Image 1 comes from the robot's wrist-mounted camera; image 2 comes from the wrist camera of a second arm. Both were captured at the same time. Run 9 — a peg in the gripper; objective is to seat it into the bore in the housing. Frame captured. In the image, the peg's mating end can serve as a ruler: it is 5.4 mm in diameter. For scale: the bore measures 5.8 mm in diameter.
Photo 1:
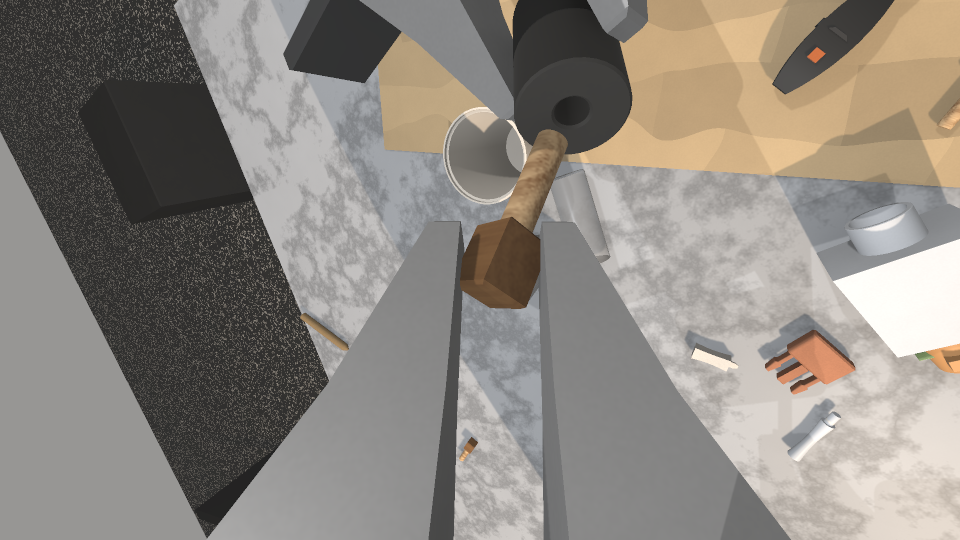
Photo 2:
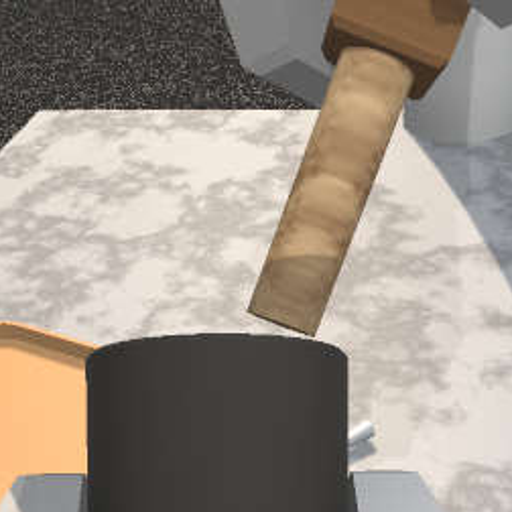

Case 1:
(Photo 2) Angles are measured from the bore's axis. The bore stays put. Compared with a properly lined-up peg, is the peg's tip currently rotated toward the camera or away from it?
The tip is rotated 9° away from the camera.

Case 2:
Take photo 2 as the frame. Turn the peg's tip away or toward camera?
toward

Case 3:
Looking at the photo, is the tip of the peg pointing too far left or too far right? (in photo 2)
It's pointing too far left.

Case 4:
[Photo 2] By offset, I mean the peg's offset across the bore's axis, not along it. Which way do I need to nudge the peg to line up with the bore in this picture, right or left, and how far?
Left, 4.7 mm
